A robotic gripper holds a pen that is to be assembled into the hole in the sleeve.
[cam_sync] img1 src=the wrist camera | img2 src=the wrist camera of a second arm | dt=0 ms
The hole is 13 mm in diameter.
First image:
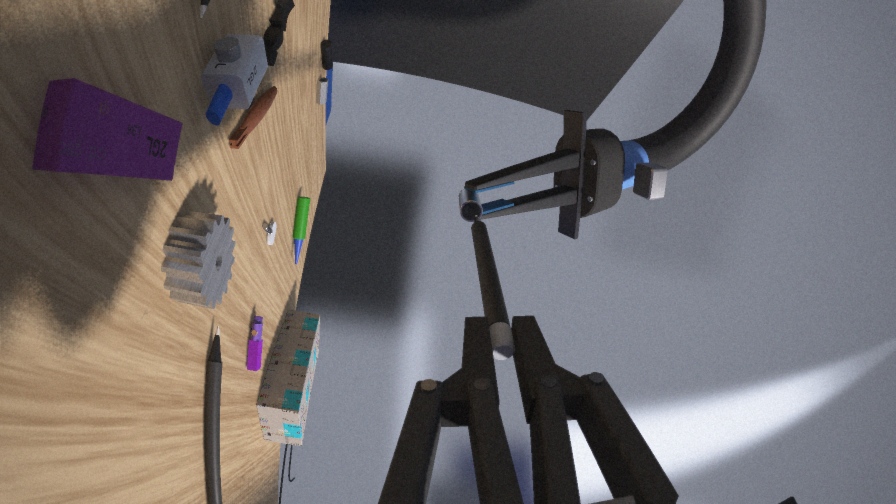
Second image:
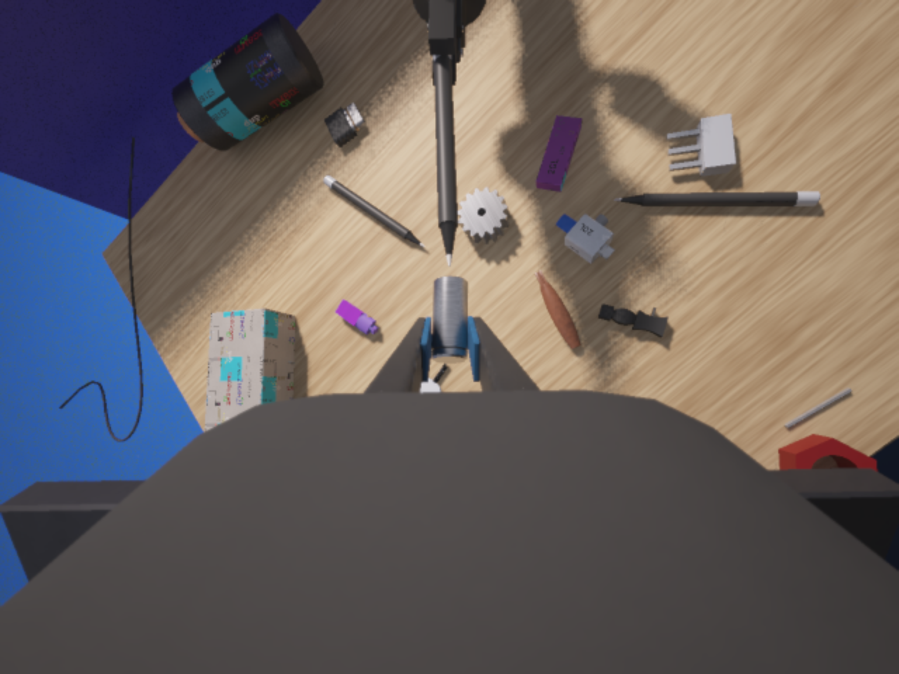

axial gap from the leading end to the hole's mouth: 0.66 cm
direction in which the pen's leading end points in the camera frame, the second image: [0.03, 0.97, -0.26]
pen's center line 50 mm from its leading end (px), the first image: (483,251)
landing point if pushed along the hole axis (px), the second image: (449,280)
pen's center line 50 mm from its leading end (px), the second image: (446,169)
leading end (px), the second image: (449,266)
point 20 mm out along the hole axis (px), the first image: (473,222)
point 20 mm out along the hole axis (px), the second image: (451,242)

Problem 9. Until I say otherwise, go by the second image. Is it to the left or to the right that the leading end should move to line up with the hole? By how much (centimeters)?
right, 0.06 cm
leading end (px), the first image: (476,215)
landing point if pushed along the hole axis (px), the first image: (475,212)

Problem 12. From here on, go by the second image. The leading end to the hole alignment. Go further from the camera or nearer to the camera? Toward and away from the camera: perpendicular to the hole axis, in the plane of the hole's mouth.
further
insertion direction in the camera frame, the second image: [-0.01, 0.96, -0.27]
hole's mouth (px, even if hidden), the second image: (450,282)
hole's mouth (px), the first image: (471,211)

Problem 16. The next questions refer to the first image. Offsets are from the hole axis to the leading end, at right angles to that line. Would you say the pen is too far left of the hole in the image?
No

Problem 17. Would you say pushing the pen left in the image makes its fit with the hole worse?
No
